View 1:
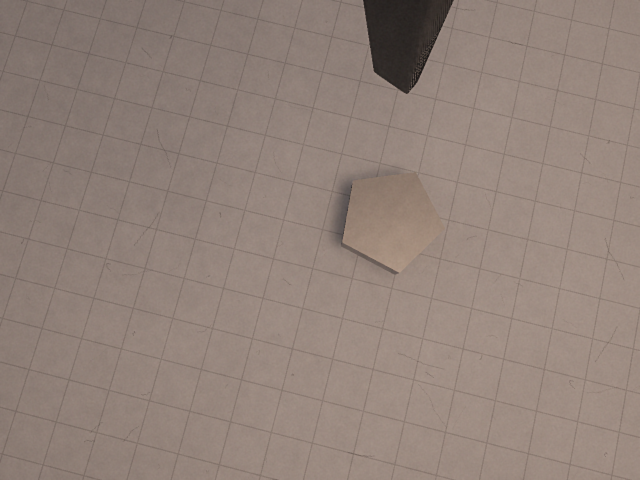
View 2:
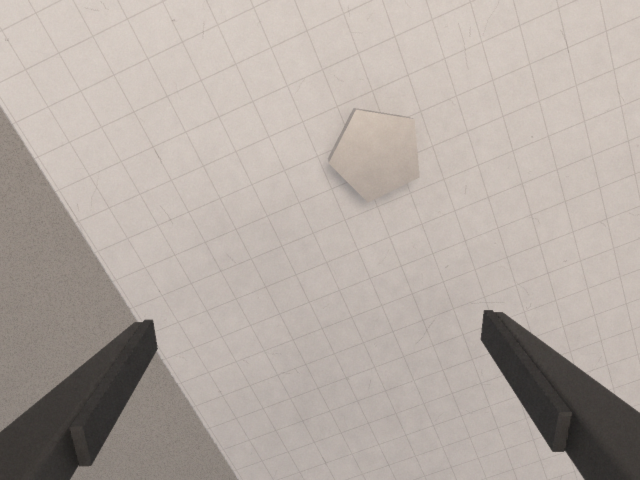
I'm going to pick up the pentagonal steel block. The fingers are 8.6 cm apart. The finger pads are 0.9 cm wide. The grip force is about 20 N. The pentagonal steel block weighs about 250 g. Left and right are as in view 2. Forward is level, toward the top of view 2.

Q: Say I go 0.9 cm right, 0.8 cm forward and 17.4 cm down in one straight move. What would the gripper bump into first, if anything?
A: The pentagonal steel block
